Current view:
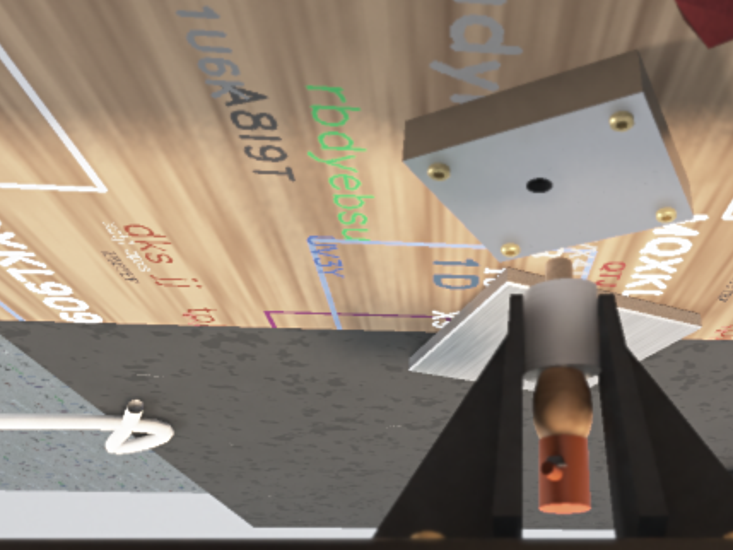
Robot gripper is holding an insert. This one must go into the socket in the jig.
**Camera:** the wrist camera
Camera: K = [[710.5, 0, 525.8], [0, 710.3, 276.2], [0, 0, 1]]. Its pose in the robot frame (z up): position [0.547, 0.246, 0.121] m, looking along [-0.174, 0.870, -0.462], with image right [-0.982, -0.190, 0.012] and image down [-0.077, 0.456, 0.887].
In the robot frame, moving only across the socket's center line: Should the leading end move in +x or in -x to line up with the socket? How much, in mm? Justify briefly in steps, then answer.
Move right ≈ -3.5 mm, along [-0.97, -0.23, 0.00]
Move away from the camera ≈ 4.6 mm, along [-0.23, 0.97, 0.00]
x: -3.5 × -0.97 + 4.6 × -0.23 = 2.3 mm
Answer: +x, 2.3 mm
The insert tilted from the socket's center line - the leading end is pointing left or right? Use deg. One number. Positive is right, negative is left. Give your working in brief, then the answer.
Leading end at (558,263)
30 mm back along its center line: (562,415)
If it were straight, that would be at (564,415)
The difference has a component of 2.1 px left
At about 5.77 px/mm, that's 2.1 / 5.77 = 0.4 mm
Its rear end leans asin(0.4 / 30) = 1° that way, so its leading end points right
Answer: 1
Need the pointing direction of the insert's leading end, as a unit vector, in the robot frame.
[-0.01, 0.00, -1.00]
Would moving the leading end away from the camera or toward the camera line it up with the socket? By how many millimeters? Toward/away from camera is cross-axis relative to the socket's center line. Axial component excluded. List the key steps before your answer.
Leading end at (558,263), socket at (539,185)
Gap along the axis ≈ 21.5 mm
Pushed straight in, it lands at (555,172)
Its miss has a component of 12.7 px toward the camera
Scale that way ≈ 2.78 px/mm
Offset = 12.7 / 2.78 = 4.6 mm
Answer: Away, 4.6 mm
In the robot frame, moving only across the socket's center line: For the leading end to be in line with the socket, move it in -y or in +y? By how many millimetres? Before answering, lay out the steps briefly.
Move right ≈ -3.5 mm, along [-0.97, -0.23, 0.00]
Move away from the camera ≈ 4.6 mm, along [-0.23, 0.97, 0.00]
y: -3.5 × -0.23 + 4.6 × 0.97 = 5.3 mm
Answer: +y, 5.3 mm
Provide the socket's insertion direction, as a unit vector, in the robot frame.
[0.00, 0.00, -1.00]
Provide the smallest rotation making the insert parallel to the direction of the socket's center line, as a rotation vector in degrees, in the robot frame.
[0, -1, 0]
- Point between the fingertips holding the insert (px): (559,312)
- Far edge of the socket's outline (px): (539,193)
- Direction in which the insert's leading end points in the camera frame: [0.00, -0.89, 0.46]
